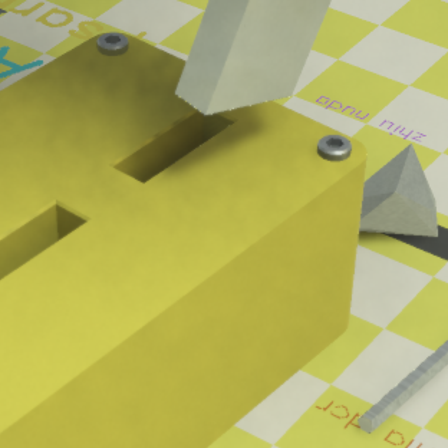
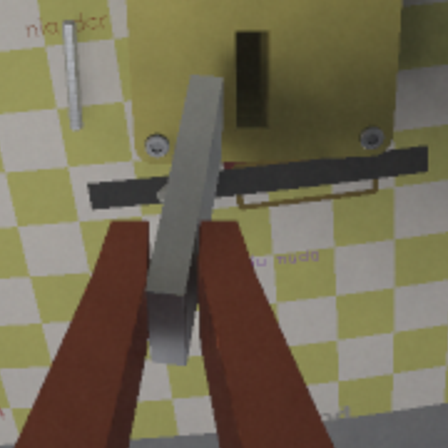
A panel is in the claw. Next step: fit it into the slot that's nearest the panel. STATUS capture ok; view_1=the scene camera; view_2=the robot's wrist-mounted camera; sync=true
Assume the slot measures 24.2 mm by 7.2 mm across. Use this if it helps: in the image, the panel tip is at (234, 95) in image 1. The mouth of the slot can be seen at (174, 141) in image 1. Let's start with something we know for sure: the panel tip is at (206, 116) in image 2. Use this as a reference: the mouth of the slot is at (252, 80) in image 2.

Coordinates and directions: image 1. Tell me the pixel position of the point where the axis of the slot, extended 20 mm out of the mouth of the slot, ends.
(174, 39)

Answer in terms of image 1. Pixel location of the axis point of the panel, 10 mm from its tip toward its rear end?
(255, 40)

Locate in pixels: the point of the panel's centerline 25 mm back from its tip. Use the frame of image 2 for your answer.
(191, 202)

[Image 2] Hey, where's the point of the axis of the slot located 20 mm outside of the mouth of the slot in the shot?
(259, 119)

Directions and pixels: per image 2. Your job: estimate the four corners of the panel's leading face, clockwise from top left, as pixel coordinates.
(190, 74), (223, 76), (221, 154), (192, 152)

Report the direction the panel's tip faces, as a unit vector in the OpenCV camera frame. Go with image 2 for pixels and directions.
[0.15, -0.61, 0.77]

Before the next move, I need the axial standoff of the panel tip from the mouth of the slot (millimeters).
12.7

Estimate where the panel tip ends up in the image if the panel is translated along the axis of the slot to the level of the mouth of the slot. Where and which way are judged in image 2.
(205, 92)

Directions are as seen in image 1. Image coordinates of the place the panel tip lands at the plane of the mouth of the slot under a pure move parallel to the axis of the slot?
(232, 159)

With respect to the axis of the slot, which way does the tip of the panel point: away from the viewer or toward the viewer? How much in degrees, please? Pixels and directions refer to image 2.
17 degrees toward

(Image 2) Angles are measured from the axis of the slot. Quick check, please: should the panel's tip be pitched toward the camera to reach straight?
No

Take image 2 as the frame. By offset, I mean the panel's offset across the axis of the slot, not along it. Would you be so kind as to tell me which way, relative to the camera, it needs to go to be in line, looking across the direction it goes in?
Toward the camera

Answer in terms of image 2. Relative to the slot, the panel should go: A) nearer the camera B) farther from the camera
A

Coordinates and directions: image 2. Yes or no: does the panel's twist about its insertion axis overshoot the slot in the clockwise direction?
Yes

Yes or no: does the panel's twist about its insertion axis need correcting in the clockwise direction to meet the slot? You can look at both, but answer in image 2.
No

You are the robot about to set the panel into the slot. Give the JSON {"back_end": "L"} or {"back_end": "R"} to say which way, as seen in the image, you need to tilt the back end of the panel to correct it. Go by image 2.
{"back_end": "R"}

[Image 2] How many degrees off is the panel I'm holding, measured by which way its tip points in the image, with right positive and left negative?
11°

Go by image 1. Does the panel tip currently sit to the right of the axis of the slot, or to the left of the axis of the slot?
right
